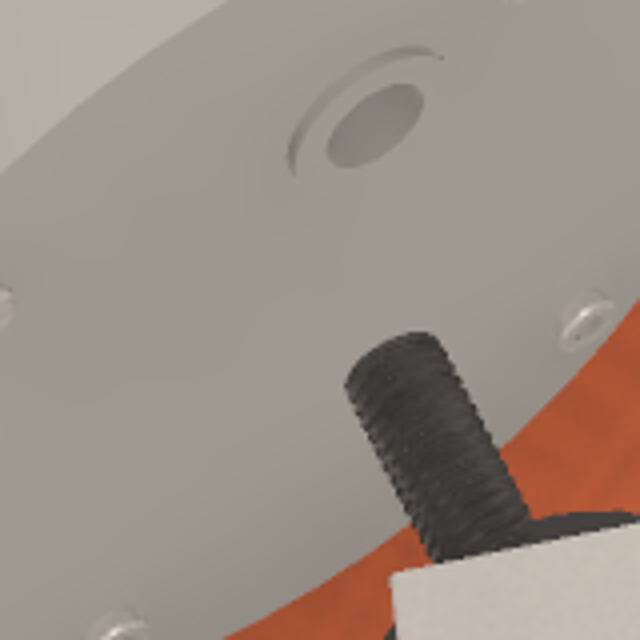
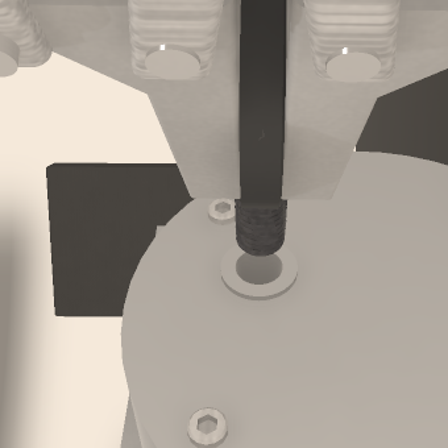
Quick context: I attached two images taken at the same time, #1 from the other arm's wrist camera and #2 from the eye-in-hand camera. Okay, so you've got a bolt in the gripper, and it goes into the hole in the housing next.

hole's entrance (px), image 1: (375, 126)
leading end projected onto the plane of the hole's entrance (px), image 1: (268, 197)
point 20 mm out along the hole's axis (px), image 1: (518, 309)
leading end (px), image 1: (391, 364)
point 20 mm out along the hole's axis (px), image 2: (258, 186)
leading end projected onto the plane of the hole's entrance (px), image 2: (260, 307)
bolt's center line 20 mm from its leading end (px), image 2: (261, 151)
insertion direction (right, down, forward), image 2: [0.00, 0.73, 0.69]
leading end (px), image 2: (260, 237)
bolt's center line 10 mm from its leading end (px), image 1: (449, 475)
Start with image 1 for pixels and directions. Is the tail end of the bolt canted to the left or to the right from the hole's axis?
left
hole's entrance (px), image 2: (259, 266)
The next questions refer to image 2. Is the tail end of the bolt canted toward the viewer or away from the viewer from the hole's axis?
toward
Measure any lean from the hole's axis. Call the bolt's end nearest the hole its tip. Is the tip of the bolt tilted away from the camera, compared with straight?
Yes
